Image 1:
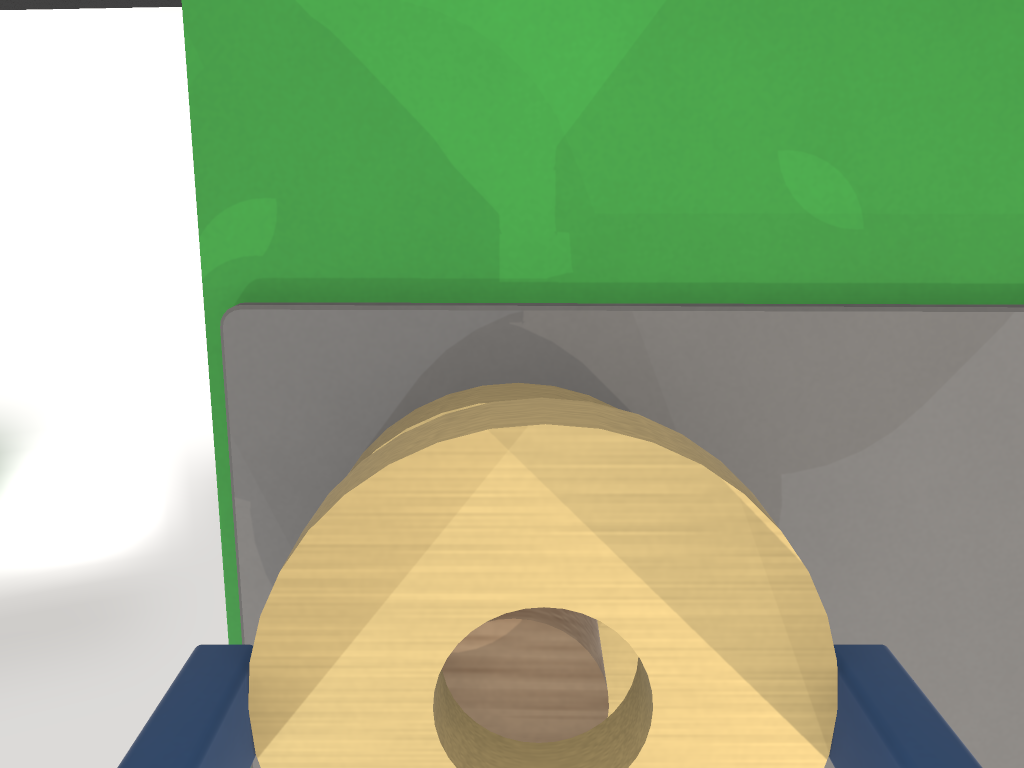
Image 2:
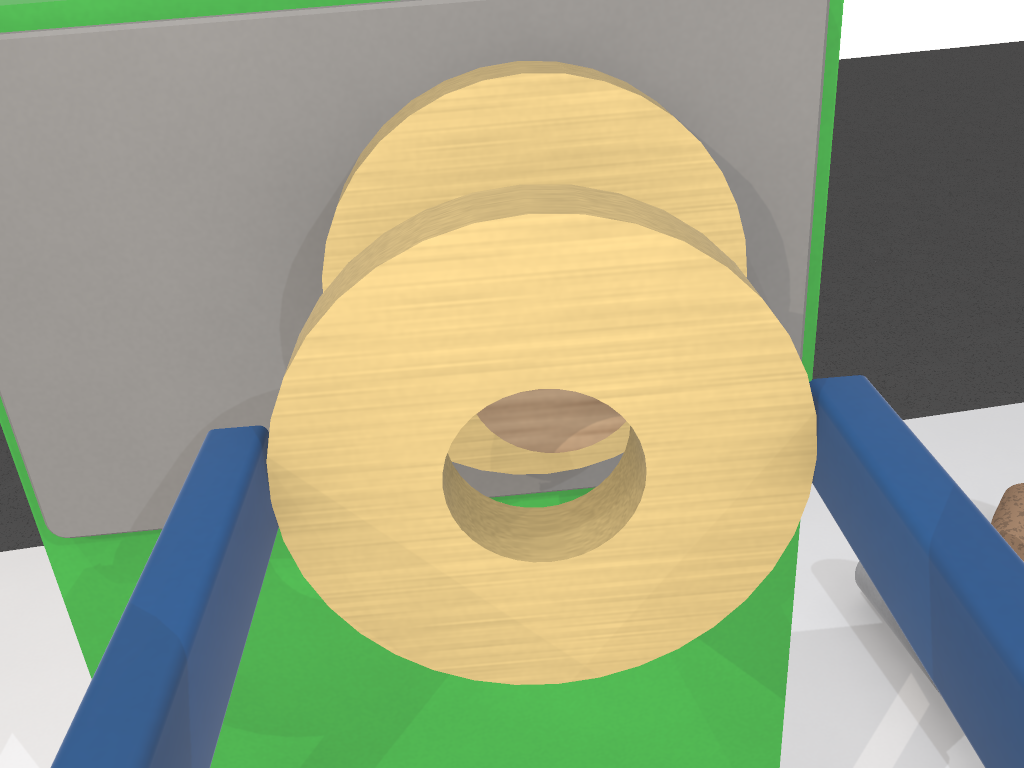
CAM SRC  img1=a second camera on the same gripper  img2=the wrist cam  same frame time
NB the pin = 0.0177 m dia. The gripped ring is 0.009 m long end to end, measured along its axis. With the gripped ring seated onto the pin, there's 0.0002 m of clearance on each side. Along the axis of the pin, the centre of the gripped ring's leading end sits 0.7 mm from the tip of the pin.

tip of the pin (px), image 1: [514, 705]
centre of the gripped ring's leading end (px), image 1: [539, 654]
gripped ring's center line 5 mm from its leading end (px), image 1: [541, 683]
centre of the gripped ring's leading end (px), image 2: [537, 429]
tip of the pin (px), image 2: [557, 372]
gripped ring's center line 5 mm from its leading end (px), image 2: [541, 456]
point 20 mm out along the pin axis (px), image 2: [587, 487]
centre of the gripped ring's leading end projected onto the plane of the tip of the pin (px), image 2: [536, 426]
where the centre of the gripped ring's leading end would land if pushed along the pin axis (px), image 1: [539, 651]

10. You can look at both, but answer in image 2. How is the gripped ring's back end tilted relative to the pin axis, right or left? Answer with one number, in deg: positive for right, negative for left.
-1

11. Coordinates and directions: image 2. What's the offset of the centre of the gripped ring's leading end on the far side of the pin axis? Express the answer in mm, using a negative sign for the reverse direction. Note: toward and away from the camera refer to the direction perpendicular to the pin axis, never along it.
5.2

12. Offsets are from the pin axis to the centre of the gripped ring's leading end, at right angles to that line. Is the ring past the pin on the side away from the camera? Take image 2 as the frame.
Yes

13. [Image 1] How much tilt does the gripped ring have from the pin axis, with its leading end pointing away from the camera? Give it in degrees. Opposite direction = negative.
0
